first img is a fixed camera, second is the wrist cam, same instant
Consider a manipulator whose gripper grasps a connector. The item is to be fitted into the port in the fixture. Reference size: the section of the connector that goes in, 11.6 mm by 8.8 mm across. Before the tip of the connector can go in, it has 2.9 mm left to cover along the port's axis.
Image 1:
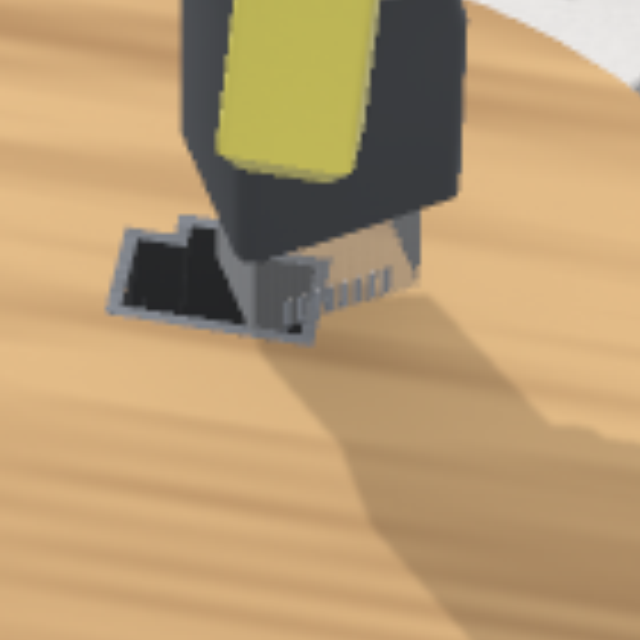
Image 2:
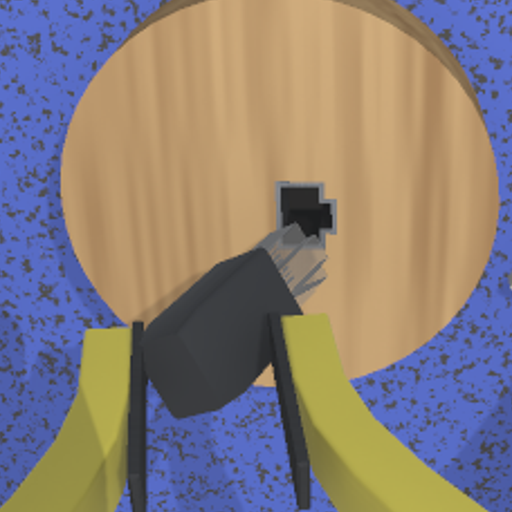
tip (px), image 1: (317, 272)
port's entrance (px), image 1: (218, 286)
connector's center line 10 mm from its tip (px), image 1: (319, 199)
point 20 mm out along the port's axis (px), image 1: (239, 58)
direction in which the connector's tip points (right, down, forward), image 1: [0.12, 0.53, 0.84]
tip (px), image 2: (298, 254)
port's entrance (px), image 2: (300, 216)
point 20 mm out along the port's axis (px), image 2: (291, 270)
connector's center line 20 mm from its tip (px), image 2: (248, 306)
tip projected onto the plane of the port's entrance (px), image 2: (300, 246)
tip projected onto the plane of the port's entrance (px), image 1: (314, 304)

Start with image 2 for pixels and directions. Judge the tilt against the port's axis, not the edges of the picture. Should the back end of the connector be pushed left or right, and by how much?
Right, 20°

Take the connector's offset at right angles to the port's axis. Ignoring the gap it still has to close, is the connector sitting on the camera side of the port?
No

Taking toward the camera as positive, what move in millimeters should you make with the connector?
6.4 mm

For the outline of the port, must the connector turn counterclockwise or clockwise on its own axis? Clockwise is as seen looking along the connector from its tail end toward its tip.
clockwise

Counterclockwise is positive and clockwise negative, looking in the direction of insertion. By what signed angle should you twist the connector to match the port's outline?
-30°
